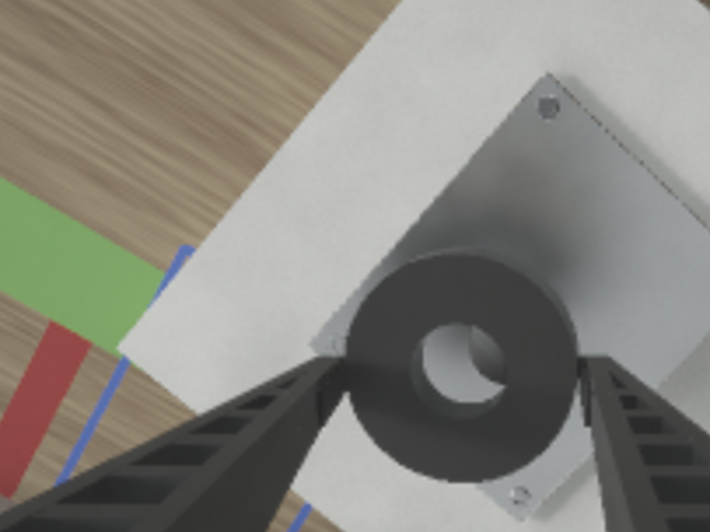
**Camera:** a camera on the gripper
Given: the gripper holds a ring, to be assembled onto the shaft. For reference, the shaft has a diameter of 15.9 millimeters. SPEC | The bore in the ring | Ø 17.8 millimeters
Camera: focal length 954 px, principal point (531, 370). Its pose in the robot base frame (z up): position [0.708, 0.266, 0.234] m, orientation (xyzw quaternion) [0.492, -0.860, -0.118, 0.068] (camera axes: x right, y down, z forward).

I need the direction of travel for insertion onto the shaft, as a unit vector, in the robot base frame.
[0.00, 0.00, -1.00]
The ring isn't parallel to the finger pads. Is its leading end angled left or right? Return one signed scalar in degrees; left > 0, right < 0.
-6
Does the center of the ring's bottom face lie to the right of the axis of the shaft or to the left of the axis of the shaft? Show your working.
Leading end at (468, 358), shaft at (507, 347)
Gap along the axis ≈ 9.1 mm
Pushed straight on, it lands at (471, 347)
Its miss has a component of 36.7 px left
Scale that way ≈ 4.94 px/mm
Offset = 36.7 / 4.94 = 7.4 mm
So: Left
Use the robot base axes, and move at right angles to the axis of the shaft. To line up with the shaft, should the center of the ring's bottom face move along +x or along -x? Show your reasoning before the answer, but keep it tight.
Move right ≈ 7.4 mm, along [-0.51, -0.86, 0.00]
Move toward the bottom of the picture ≈ 0.1 mm, along [-0.86, 0.51, 0.00]
x: 7.4 × -0.51 + 0.1 × -0.86 = -3.9 mm
So: -x
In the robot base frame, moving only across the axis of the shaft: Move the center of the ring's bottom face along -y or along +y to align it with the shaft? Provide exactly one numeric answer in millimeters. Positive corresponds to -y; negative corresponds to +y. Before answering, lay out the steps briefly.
Move right ≈ 7.4 mm, along [-0.51, -0.86, 0.00]
Move toward the bottom of the picture ≈ 0.1 mm, along [-0.86, 0.51, 0.00]
y: 7.4 × -0.86 + 0.1 × 0.51 = -6.3 mm
So: 6.3
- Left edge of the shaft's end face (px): (468, 347)
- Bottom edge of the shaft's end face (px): (508, 385)
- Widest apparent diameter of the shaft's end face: 78 px
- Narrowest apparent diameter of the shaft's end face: 75 px
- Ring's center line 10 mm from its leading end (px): (459, 371)
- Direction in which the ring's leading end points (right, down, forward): [0.10, -0.24, 0.97]
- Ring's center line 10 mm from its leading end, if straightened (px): (464, 372)
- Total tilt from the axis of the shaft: 6°
